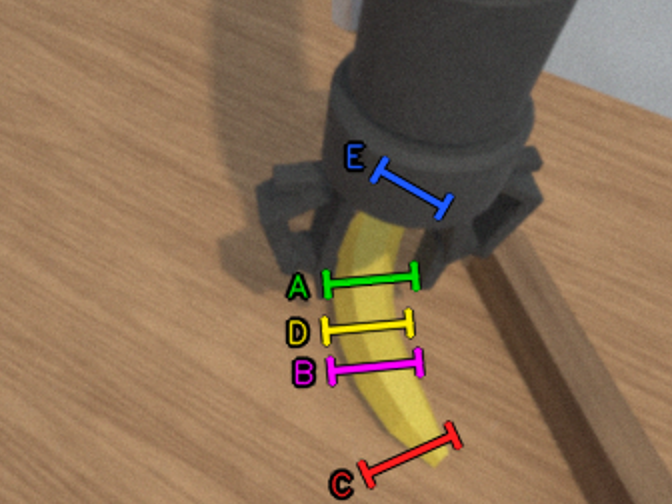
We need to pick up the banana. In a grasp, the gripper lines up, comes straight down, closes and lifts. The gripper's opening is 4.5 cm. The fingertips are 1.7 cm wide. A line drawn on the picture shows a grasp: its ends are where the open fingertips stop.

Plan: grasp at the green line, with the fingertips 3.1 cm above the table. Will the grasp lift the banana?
No
